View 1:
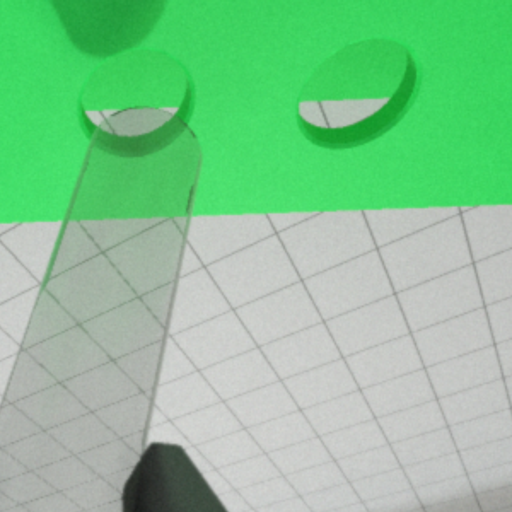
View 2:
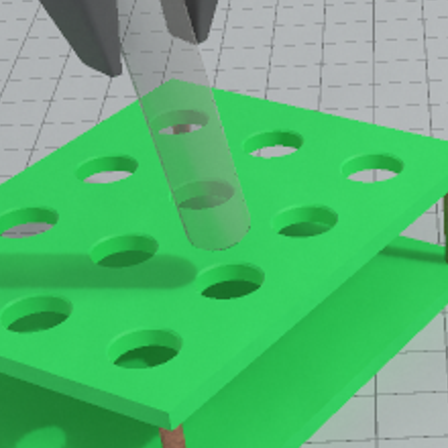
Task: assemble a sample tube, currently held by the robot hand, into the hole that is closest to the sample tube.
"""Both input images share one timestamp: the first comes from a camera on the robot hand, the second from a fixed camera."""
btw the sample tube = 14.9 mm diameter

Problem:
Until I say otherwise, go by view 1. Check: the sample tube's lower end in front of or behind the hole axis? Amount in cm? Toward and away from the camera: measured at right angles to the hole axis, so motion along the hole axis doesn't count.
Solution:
In front, 0.07 cm
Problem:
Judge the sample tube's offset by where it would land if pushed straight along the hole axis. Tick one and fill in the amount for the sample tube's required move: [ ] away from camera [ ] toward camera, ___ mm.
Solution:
Away from camera, 0.7 mm
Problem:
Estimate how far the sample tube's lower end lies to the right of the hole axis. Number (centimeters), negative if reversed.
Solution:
0.03
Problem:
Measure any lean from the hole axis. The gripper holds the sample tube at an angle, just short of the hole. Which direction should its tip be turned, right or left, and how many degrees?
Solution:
Left, 14.5 degrees
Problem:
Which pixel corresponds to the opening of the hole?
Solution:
(135, 106)
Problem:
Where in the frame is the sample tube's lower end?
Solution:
(145, 154)
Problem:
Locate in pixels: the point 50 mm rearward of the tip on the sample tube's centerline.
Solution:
(56, 486)
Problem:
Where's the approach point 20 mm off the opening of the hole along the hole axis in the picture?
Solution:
(148, 194)
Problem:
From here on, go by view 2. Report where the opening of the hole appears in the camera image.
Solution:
(228, 279)
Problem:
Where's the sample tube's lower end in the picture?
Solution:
(219, 229)
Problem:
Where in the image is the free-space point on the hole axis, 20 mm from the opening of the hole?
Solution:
(217, 201)
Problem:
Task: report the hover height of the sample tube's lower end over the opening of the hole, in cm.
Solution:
1.27 cm
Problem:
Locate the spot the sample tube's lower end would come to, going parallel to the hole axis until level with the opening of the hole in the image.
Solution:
(226, 278)
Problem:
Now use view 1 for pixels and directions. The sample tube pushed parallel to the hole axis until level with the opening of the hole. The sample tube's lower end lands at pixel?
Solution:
(137, 101)
